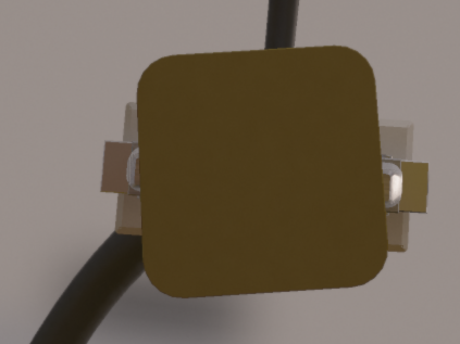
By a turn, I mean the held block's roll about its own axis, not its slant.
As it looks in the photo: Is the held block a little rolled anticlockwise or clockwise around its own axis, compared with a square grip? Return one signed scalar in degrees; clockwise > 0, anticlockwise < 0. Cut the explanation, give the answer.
-7
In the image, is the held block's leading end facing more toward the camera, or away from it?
Toward
